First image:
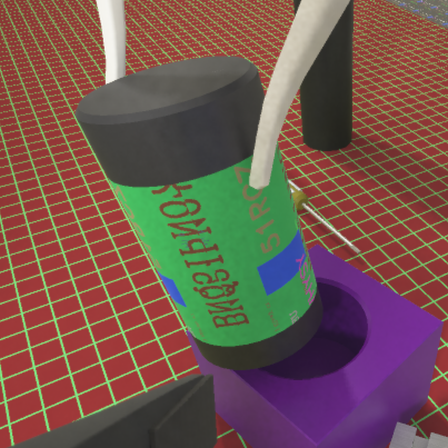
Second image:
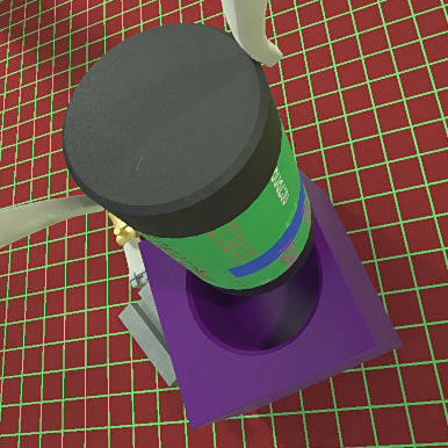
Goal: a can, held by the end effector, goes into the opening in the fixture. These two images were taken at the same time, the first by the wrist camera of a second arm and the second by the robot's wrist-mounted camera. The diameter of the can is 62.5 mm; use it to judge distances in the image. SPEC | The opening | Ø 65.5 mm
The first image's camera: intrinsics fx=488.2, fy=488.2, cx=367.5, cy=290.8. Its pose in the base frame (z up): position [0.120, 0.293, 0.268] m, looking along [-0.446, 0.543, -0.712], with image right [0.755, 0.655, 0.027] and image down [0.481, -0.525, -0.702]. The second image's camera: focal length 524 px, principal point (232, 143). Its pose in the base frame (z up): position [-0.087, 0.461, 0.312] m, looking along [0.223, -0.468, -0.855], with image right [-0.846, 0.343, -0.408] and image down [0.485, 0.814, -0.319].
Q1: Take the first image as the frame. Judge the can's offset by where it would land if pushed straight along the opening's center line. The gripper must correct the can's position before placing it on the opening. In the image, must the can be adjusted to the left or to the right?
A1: To the right
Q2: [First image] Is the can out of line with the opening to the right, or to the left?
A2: left
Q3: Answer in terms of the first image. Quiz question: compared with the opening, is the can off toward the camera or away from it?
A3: Toward it
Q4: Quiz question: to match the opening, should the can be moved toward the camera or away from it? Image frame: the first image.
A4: Away from it
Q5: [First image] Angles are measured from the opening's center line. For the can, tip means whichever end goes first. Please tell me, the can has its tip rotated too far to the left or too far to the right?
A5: Too far to the right.
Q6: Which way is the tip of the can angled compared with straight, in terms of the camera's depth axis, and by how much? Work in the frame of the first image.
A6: Toward the camera, 8°
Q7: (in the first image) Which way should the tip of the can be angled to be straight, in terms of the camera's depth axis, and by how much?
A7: Away from the camera, 8°
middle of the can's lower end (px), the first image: (261, 324)
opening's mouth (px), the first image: (304, 323)
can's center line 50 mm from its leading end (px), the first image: (228, 239)
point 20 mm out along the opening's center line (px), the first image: (301, 296)
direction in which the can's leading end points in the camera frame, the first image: [0.15, 0.76, 0.63]
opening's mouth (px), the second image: (250, 276)
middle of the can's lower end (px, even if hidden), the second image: (248, 229)
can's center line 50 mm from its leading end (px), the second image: (220, 190)
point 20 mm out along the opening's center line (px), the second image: (233, 272)
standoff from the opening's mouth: 7.3 mm
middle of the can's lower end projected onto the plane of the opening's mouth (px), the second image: (254, 232)
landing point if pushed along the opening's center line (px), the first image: (263, 333)
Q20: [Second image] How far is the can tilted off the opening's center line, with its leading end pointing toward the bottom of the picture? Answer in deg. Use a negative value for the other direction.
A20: 9
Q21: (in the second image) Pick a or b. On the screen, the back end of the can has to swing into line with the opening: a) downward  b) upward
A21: a
